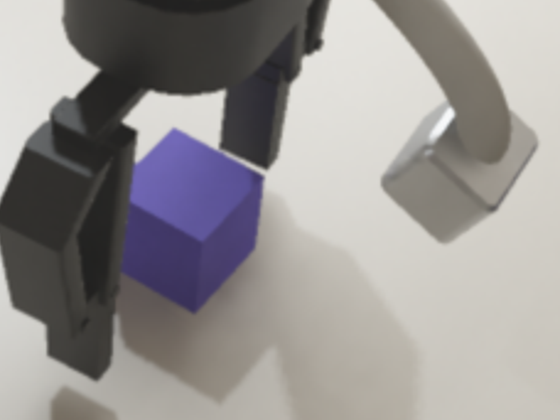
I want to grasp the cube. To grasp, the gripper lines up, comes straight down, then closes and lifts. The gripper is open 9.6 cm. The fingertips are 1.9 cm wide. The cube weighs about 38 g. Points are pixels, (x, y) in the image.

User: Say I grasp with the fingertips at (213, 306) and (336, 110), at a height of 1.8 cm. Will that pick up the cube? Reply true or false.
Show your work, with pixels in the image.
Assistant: Way in: clear.
The fingers overlap it by 1.7 cm from their tips.
They meet a corner or a slope.
That's too steep for friction to hold.
Answer: false
